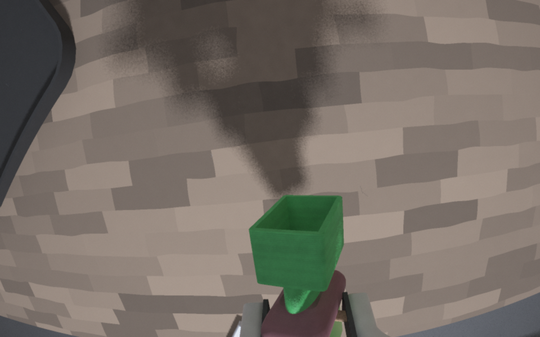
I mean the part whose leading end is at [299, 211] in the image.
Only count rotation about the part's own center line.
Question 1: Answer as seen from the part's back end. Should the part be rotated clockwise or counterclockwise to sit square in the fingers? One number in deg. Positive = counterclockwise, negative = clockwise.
-19

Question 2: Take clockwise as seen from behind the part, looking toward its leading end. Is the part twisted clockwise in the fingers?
No
